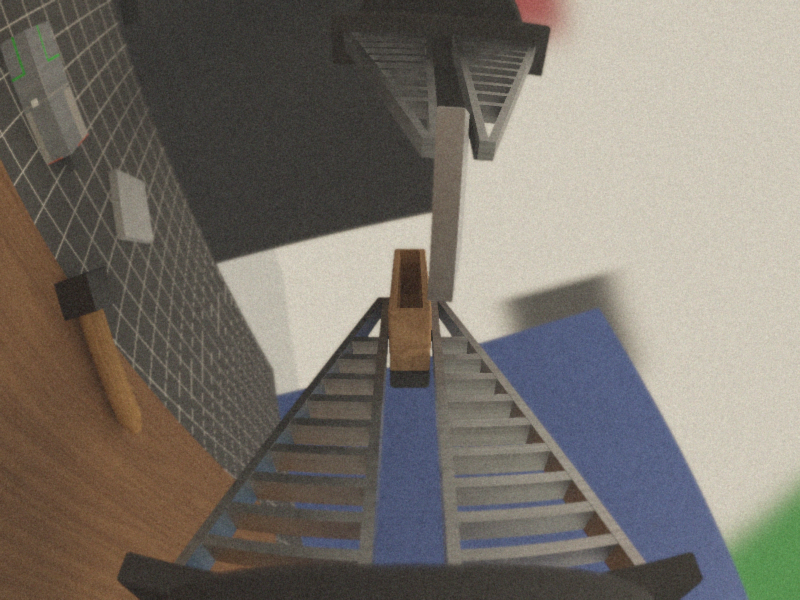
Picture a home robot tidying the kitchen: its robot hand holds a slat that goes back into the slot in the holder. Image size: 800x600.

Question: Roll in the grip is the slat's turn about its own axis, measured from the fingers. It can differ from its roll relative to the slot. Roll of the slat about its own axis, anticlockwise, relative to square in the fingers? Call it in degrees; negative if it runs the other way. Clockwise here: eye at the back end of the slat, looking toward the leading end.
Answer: -9

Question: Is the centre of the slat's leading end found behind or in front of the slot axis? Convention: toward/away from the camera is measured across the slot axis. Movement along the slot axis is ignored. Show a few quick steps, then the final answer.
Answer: Leading end at (447, 271), slot at (409, 274)
Gap along the axis ≈ 5.9 mm
Pushed straight in, it lands at (446, 291)
Its miss has a component of 16.5 px toward the viewer
Scale that way ≈ 1.46 px/mm
Offset = 16.5 / 1.46 = 11.3 mm
Final answer: In front

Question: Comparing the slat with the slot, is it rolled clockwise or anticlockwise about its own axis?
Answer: Clockwise

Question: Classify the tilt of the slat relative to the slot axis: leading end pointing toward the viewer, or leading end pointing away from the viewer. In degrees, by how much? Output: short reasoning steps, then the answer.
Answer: Leading end at (447, 271)
30 mm back along its center line: (454, 154)
If it were straight, that would be at (450, 155)
The difference has a component of 0.9 px away from the viewer
At about 0.54 px/mm, that's 0.9 / 0.54 = 1.7 mm
Its back end leans asin(1.7 / 30) = 3° that way, so its leading end points toward the viewer
Final answer: Toward, 3 deg
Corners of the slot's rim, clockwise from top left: (400, 250), (419, 250), (423, 307), (396, 307)
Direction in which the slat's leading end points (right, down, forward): [-0.04, 0.92, 0.40]
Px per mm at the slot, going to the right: 3.5
